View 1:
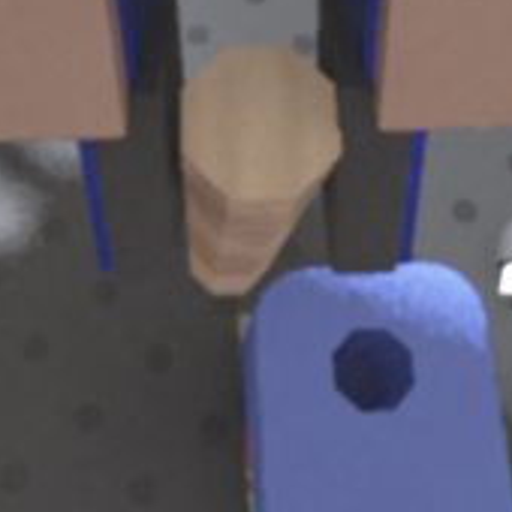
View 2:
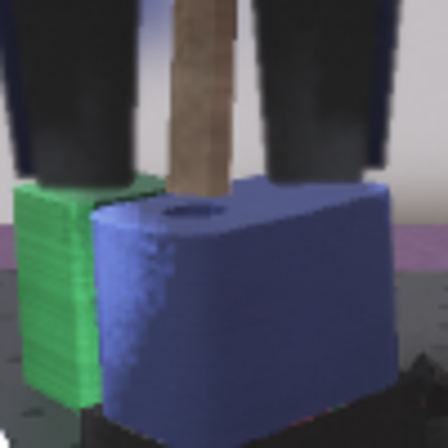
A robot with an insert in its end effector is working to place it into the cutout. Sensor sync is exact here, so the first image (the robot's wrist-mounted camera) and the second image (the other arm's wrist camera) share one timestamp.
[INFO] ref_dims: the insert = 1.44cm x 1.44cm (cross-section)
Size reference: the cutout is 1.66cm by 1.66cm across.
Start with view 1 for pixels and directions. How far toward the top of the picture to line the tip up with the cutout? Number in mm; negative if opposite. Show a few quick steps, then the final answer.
Tip at (227, 256), cutout at (373, 369)
Gap along the axis ≈ 11.7 mm
Pushed straight in, it lands at (227, 271)
Its miss has a component of 97.6 px toward the top of the picture
Scale that way ≈ 4.84 px/mm
Offset = 97.6 / 4.84 = 20.2 mm
Answer: -20.2
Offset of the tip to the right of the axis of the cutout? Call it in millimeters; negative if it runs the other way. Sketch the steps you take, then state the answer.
Tip at (227, 256), cutout at (373, 369)
Gap along the axis ≈ 11.7 mm
Pushed straight in, it lands at (227, 271)
Its miss has a component of 143.6 px to the left
Scale that way ≈ 4.82 px/mm
Offset = 143.6 / 4.82 = 29.8 mm
Answer: -29.8
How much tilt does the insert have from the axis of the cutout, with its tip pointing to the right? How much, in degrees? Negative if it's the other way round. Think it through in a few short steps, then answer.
Tip at (227, 256)
50 mm back along its center line: (238, 211)
If it were straight, that would be at (231, 167)
The difference has a component of 7.3 px to the right
At about 6.95 px/mm, that's 7.3 / 6.95 = 1.1 mm
Its rear end leans asin(1.1 / 50) = 1° that way, so its tip points to the left
Answer: -1
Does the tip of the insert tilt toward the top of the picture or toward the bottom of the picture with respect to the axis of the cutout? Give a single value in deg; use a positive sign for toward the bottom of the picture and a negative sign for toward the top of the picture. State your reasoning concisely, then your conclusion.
Tip at (227, 256)
50 mm back along its center line: (238, 211)
If it were straight, that would be at (231, 167)
The difference has a component of 43.0 px toward the bottom of the picture
At about 6.57 px/mm, that's 43.0 / 6.57 = 6.5 mm
Its rear end leans asin(6.5 / 50) = 7° that way, so its tip points toward the top of the picture
Answer: -7
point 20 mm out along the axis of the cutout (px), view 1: (391, 354)
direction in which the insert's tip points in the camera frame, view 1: [-0.05, 0.25, 0.97]
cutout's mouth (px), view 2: (194, 211)
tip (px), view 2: (198, 192)
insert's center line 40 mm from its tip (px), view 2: (205, 21)
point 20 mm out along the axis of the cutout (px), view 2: (190, 135)
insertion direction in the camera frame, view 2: [0.06, 1.00, 0.04]
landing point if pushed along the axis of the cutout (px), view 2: (201, 242)
